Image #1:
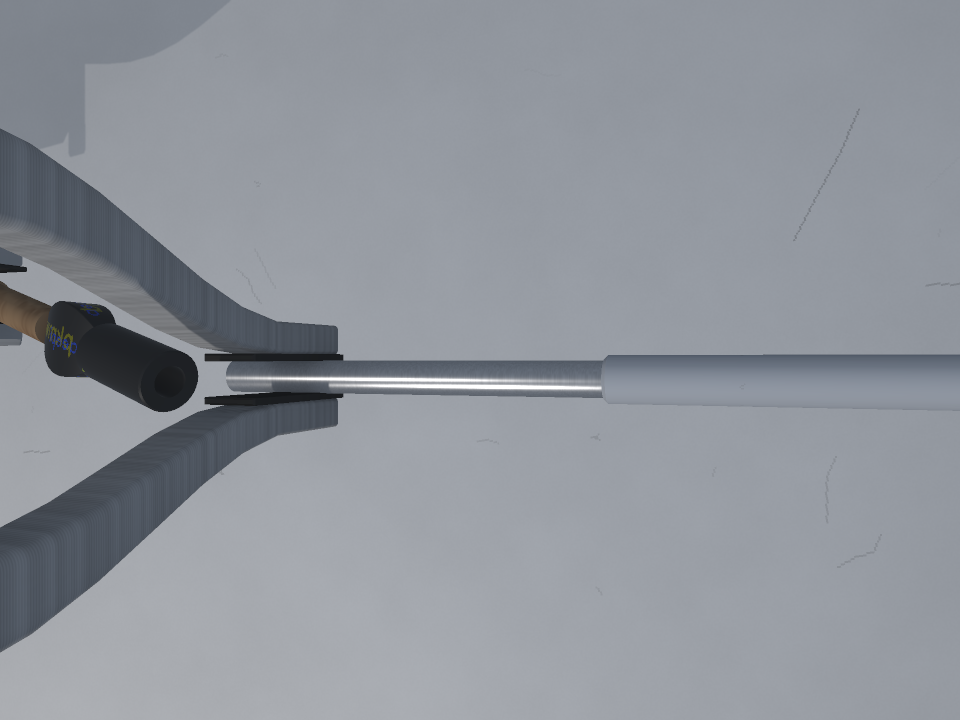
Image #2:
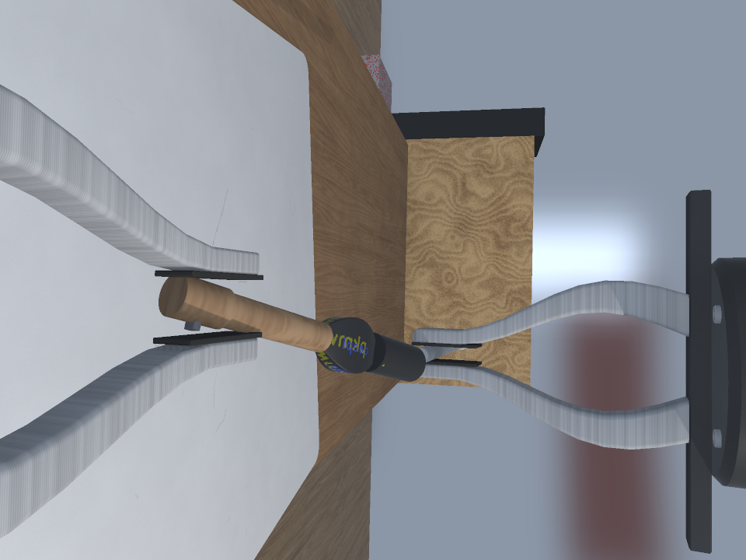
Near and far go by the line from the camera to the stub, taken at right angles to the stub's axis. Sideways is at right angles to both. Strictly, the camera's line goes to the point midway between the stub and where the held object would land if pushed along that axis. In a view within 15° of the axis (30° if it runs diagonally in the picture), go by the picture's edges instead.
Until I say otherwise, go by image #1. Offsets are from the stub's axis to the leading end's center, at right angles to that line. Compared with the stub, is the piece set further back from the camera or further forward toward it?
Further forward

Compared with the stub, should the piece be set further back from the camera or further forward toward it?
Further back

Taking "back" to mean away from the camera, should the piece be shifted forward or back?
back

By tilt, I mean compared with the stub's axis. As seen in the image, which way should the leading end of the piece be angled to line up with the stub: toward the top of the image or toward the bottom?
top

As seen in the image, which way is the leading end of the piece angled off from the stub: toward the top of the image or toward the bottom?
bottom

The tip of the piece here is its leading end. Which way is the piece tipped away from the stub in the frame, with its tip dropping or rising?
dropping

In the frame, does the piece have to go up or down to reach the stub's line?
It has to go up in the frame.

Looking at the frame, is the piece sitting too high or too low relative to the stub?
Too low

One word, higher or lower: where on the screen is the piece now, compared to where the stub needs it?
lower

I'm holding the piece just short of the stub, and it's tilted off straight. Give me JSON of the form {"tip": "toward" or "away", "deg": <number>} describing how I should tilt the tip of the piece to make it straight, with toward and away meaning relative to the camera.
{"tip": "away", "deg": 15.7}

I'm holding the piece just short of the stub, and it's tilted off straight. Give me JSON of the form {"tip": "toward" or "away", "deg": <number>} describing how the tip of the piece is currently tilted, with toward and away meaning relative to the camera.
{"tip": "toward", "deg": 15.7}

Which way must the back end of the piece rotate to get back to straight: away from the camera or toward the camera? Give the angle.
Toward the camera, 15.7°
